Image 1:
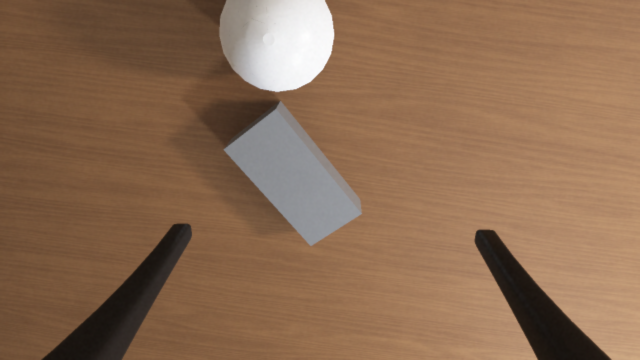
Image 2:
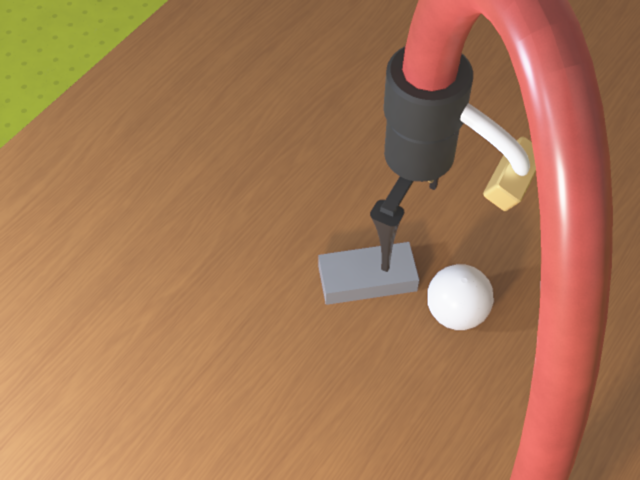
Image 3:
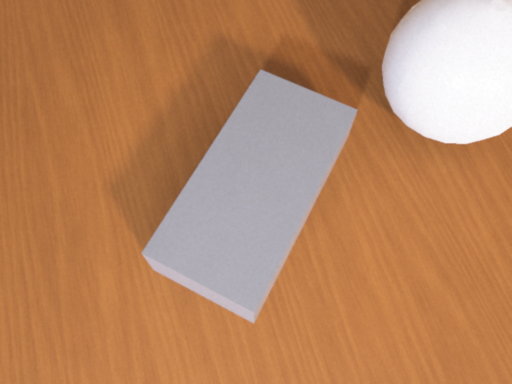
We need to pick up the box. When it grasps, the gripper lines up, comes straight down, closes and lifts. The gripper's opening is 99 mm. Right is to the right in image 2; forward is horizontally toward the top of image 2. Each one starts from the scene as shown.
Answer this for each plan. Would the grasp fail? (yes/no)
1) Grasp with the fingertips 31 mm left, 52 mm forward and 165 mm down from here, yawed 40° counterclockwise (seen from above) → no
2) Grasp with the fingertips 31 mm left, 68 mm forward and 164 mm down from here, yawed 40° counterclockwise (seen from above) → no
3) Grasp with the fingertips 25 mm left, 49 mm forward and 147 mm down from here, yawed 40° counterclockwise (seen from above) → yes
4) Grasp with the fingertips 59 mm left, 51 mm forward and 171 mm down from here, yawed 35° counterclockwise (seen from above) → no
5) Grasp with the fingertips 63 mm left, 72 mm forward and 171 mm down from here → yes
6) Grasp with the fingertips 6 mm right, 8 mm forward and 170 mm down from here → yes
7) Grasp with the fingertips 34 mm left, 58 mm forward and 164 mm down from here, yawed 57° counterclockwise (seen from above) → no
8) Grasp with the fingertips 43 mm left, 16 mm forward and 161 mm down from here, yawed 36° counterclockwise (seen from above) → yes
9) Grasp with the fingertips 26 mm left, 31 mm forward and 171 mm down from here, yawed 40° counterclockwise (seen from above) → no
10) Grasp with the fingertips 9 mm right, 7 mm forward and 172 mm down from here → yes
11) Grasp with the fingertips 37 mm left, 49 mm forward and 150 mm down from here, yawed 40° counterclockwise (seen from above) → yes
